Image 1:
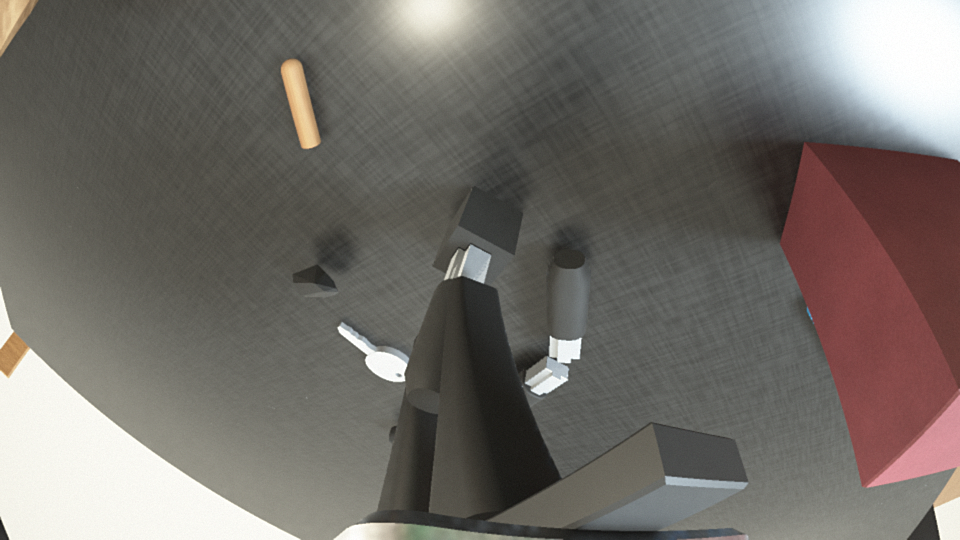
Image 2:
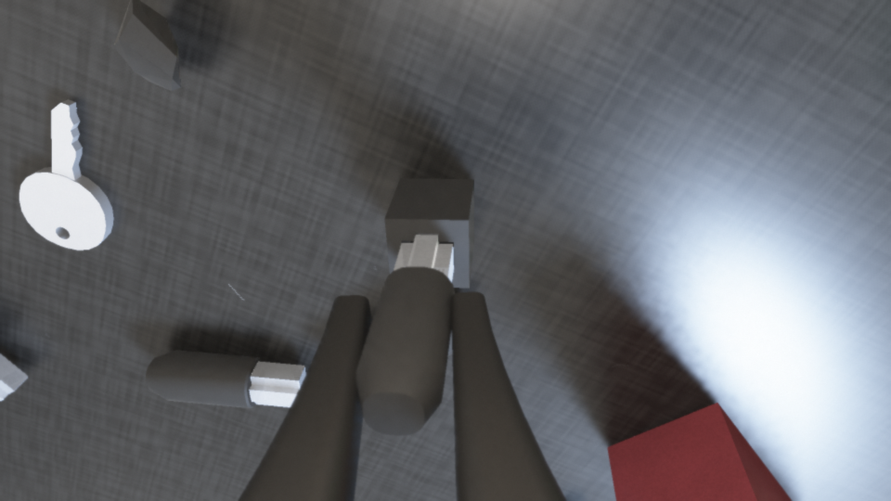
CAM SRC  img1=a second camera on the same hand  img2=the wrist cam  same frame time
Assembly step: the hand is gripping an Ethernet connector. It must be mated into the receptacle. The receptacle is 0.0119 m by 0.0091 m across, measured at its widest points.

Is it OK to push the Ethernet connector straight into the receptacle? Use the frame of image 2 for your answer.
Yes. It's lined up and straight, so push it straight in.
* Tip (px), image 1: [472, 261]
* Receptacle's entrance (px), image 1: [471, 261]
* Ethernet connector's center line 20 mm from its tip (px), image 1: [456, 311]
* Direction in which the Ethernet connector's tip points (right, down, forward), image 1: [0.19, -0.66, 0.73]
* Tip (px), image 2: [428, 255]
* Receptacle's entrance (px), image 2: [428, 254]
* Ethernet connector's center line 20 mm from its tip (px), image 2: [416, 308]
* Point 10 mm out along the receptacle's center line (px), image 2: [422, 279]
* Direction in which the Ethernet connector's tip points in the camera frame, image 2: [0.09, -0.52, 0.85]
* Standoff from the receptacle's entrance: 0.2 mm
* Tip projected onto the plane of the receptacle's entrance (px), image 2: [428, 255]
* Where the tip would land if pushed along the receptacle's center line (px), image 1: [472, 261]
